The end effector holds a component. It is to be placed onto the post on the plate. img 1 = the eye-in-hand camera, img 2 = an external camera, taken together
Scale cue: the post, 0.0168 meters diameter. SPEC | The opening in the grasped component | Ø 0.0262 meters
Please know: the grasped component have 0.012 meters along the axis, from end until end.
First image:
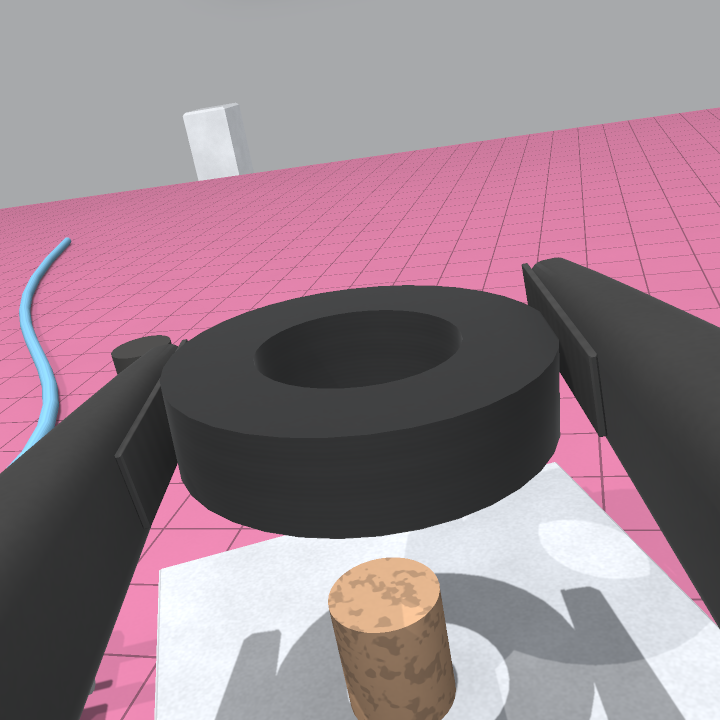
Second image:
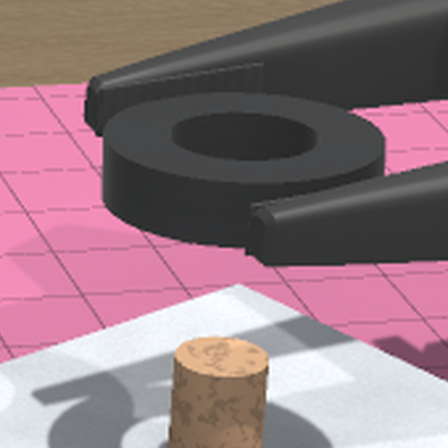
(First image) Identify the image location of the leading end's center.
(367,429)
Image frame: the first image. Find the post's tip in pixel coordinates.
(383,592)
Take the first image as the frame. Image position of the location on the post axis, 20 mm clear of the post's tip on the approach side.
(361,477)
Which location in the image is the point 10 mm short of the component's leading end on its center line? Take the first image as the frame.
(358,358)
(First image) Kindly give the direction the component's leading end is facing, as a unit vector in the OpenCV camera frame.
[0.11, 0.92, 0.37]
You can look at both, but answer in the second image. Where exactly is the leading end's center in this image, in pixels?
(241,200)
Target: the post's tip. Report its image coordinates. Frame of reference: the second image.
(221,356)
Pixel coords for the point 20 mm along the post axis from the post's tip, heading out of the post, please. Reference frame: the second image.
(230,253)
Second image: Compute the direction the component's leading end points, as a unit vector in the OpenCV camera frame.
[0.00, 0.94, 0.34]
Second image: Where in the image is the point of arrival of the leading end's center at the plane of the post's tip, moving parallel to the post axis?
(229,348)
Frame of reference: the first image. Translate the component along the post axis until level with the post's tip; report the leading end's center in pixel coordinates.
(399,603)
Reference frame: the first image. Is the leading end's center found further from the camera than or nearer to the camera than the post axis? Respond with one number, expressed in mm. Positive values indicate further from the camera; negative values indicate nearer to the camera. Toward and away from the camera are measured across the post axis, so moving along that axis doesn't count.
-3.1
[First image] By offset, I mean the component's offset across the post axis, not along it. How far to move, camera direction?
3.1 mm away from the camera.
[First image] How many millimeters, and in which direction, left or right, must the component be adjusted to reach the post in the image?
2.0 mm, left
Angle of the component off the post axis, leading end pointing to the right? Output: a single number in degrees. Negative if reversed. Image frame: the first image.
-3.5
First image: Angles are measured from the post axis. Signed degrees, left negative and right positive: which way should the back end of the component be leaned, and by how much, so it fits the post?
-3.5°
